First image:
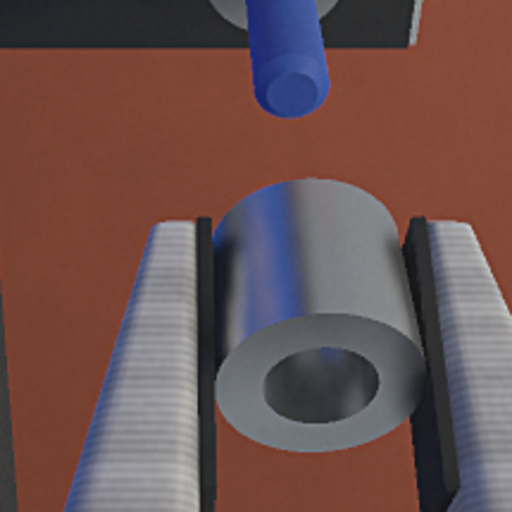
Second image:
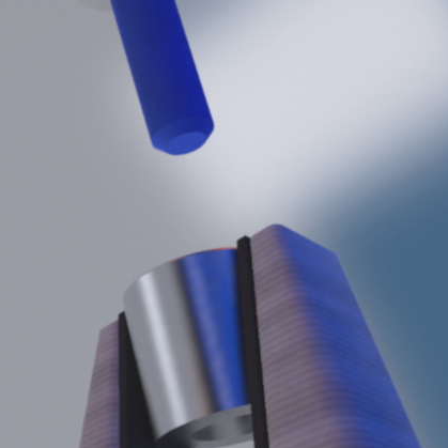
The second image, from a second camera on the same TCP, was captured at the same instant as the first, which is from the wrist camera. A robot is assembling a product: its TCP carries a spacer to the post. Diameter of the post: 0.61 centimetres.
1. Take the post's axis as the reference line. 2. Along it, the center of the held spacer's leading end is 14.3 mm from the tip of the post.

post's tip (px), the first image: (292, 94)
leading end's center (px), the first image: (303, 249)
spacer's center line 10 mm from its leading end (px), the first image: (316, 352)
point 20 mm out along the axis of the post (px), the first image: (314, 262)
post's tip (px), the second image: (185, 143)
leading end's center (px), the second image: (199, 281)
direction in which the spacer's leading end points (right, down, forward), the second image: [-0.20, -0.92, 0.35]
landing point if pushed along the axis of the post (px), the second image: (157, 137)
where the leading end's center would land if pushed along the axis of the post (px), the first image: (289, 132)
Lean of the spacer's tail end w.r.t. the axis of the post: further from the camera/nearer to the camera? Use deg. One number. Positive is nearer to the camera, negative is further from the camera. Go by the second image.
+1.3
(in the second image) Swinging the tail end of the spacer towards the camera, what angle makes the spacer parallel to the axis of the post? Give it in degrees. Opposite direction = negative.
-1.3
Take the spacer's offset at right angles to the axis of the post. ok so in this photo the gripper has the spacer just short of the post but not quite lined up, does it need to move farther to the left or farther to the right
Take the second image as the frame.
farther to the right
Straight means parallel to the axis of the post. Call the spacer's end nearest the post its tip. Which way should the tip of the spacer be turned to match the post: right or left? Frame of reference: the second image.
Left
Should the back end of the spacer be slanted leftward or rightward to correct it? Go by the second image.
It should be slanted rightward.
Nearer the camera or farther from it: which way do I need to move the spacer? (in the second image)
Farther from it.
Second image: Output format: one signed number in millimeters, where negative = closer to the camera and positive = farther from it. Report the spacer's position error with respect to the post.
-2.9
